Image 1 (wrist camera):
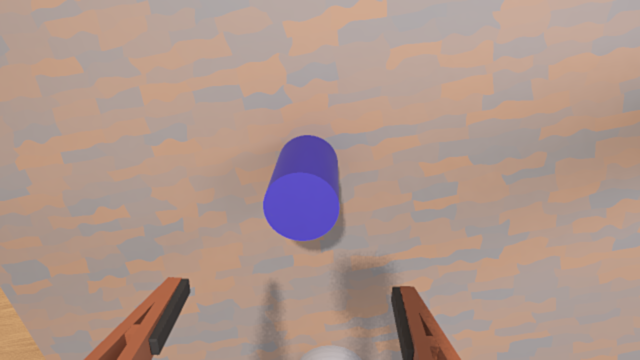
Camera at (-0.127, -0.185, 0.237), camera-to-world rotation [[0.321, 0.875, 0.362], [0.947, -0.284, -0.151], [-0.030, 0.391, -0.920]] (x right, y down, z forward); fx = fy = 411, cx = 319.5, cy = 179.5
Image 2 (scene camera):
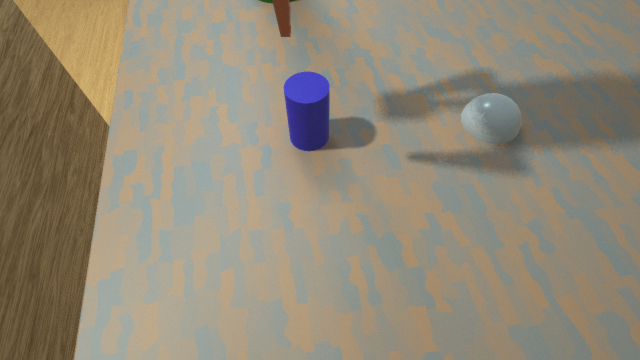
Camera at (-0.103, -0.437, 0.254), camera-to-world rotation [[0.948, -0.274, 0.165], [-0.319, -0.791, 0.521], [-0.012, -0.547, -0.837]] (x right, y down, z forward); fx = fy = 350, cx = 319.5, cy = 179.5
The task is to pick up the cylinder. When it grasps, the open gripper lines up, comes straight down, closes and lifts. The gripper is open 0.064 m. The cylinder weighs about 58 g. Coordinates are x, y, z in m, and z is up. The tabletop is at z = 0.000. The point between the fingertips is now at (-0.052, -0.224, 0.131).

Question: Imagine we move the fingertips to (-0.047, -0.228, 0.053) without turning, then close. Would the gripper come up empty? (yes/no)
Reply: no

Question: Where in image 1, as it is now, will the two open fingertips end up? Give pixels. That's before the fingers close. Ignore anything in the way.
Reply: (238, 197) and (366, 202)

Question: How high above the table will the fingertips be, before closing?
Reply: 0.053 m
